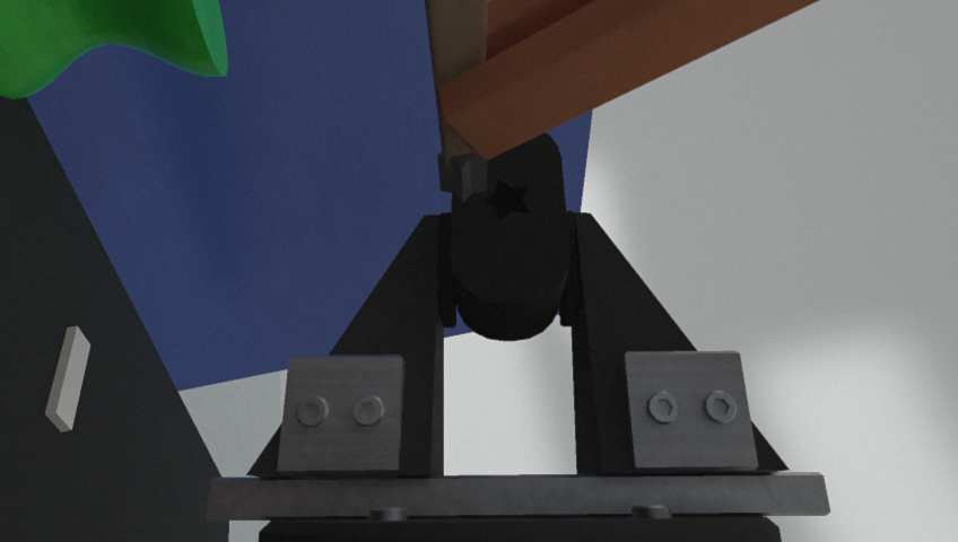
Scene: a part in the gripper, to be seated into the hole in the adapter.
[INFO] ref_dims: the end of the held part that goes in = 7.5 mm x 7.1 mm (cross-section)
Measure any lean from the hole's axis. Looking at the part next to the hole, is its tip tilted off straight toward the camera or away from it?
Its tip is tilted off toward the camera.
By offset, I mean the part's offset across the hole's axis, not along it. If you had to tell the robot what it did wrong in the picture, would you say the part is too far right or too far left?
I'd say it's too far left.
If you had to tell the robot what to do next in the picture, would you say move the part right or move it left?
I'd say move it right.
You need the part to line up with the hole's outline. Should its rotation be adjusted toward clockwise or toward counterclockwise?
It should be adjusted toward clockwise.
